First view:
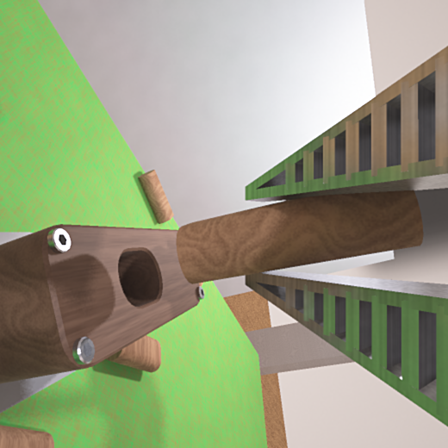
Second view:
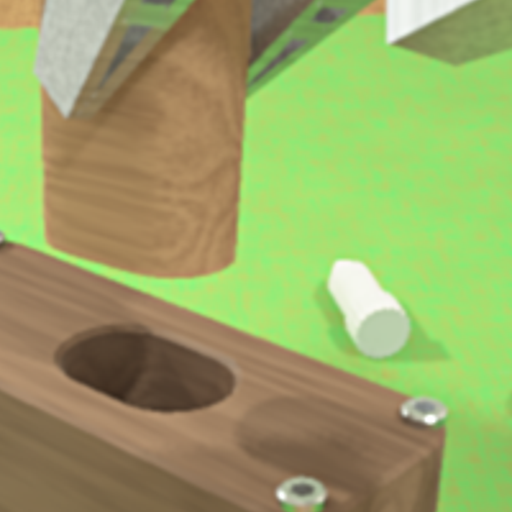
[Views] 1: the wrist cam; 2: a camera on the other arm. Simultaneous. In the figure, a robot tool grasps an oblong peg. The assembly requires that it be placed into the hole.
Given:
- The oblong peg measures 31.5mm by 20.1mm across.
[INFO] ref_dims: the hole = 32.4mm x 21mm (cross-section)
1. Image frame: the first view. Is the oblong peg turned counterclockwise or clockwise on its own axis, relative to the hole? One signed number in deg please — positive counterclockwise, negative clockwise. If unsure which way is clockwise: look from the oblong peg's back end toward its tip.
8

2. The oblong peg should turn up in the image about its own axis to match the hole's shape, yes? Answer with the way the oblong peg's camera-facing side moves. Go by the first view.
yes

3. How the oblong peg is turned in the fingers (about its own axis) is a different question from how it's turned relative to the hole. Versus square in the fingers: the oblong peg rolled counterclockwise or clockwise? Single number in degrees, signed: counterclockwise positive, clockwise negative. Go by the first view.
8

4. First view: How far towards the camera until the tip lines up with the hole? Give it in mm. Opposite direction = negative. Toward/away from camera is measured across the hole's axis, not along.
-2.7
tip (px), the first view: (193, 251)
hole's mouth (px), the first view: (142, 276)
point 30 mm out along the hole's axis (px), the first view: (215, 256)
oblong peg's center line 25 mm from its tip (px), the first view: (263, 237)
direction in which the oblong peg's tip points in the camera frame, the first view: [-0.91, 0.21, 0.35]
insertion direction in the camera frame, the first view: [-0.90, 0.27, 0.34]
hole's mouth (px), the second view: (146, 365)
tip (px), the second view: (138, 244)
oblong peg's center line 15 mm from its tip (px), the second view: (140, 146)
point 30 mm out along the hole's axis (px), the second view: (141, 191)
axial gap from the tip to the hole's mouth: 23.4 mm
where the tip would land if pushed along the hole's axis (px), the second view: (143, 379)
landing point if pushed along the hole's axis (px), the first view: (136, 267)

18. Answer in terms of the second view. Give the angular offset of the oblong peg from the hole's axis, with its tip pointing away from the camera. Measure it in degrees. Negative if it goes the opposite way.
-3

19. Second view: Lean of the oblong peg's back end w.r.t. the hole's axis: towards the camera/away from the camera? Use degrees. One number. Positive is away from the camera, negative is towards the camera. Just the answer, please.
3
